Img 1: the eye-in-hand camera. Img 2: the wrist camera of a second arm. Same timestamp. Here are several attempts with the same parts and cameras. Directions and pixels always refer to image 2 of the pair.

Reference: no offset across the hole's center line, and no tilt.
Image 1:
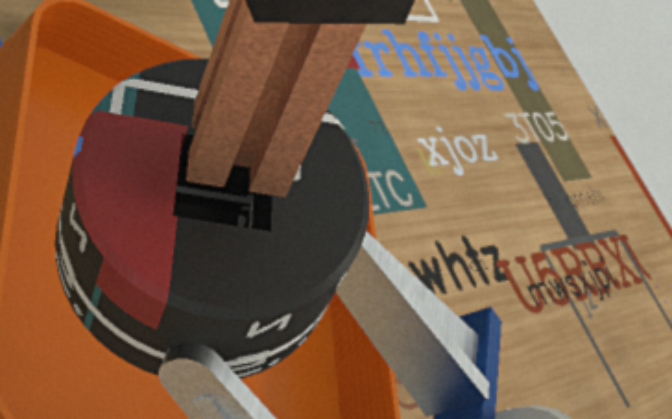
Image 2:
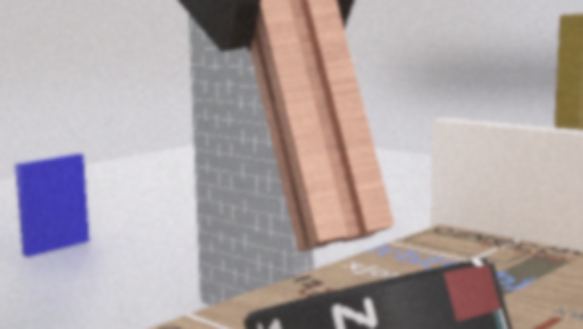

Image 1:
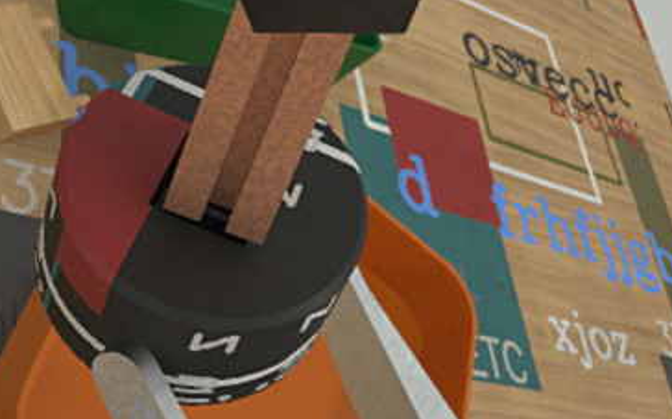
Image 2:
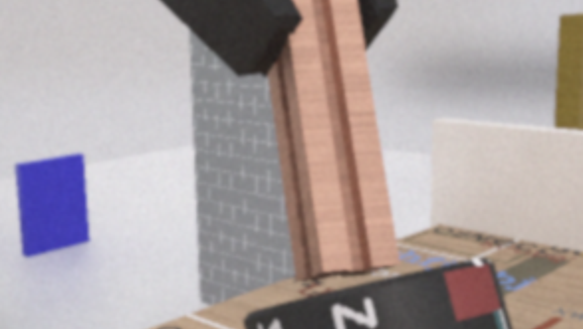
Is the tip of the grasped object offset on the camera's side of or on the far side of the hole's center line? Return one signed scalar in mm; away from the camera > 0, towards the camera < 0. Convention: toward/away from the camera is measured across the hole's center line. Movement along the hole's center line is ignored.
-2

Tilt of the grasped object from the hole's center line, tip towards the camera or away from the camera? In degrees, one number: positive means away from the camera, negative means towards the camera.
-2

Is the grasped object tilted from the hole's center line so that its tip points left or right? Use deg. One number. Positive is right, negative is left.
-5

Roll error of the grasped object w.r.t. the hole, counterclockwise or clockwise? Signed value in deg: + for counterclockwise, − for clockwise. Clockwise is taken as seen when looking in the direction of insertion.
4

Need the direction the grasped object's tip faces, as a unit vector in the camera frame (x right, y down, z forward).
[0.12, 0.97, -0.21]

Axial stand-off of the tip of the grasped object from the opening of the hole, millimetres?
3 mm

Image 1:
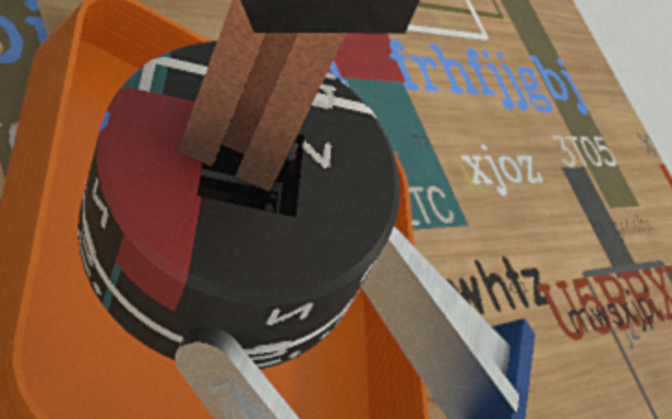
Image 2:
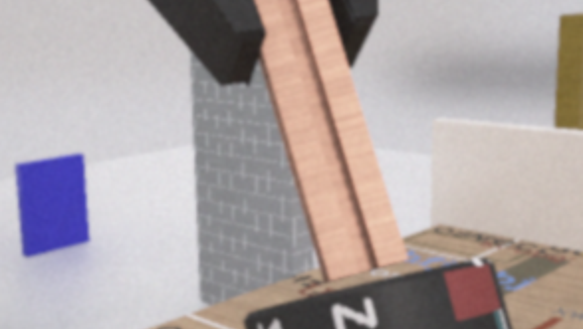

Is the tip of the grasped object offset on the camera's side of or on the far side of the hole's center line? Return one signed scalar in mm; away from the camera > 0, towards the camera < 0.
4

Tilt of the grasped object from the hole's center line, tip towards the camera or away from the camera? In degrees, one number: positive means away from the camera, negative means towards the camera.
1

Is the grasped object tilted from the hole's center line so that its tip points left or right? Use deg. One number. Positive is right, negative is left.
3

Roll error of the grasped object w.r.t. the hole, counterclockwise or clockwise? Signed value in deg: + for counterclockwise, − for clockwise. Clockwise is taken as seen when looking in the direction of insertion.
-12

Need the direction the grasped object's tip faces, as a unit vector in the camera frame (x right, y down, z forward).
[0.27, 0.95, -0.16]

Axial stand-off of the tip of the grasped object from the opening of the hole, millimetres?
3 mm

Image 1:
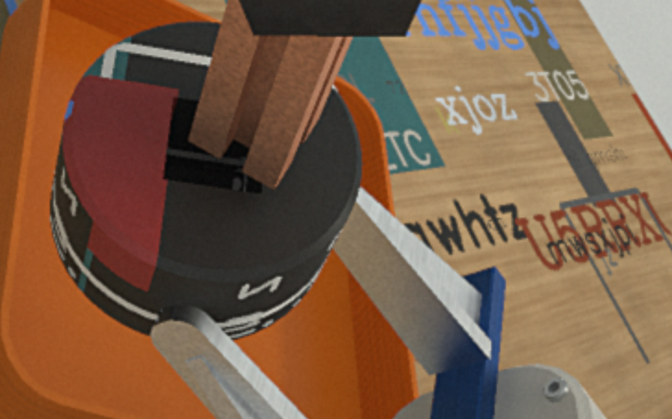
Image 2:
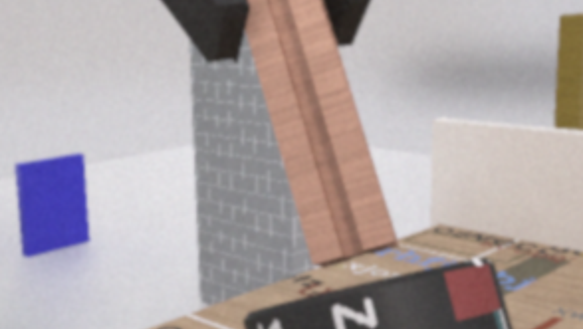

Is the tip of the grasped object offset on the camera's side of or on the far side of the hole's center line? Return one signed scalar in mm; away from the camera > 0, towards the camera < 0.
-5

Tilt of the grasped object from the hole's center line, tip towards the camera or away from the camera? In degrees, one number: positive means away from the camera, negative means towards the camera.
-1

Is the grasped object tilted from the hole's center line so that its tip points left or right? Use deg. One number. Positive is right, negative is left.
2

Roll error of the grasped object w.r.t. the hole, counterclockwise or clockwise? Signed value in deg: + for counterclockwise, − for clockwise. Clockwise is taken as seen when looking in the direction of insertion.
-25

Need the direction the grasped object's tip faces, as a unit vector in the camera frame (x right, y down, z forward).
[0.26, 0.95, -0.19]

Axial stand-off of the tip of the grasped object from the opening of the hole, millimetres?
6 mm

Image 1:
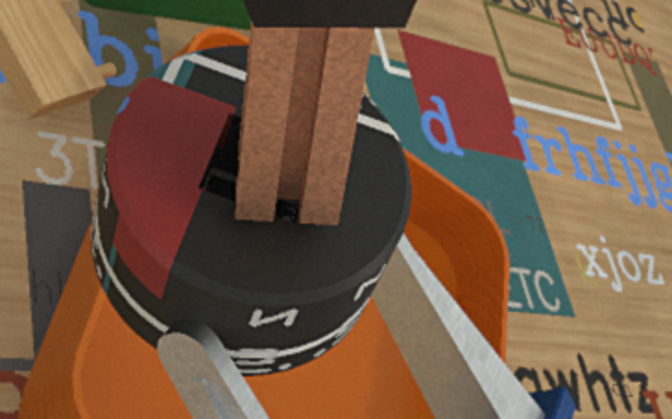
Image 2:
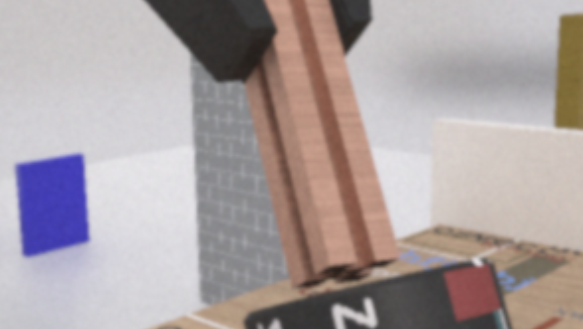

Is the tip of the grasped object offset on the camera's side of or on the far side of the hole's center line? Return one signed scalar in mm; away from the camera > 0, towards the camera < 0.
-5

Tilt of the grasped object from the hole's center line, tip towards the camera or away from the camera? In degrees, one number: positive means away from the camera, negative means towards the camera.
-9

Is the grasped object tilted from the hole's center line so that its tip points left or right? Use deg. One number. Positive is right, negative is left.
0

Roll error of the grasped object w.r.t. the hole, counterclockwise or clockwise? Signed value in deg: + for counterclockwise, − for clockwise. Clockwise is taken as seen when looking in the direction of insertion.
14

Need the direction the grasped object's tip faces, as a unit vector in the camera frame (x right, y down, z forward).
[0.20, 0.92, -0.33]

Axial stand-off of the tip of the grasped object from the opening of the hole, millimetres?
3 mm
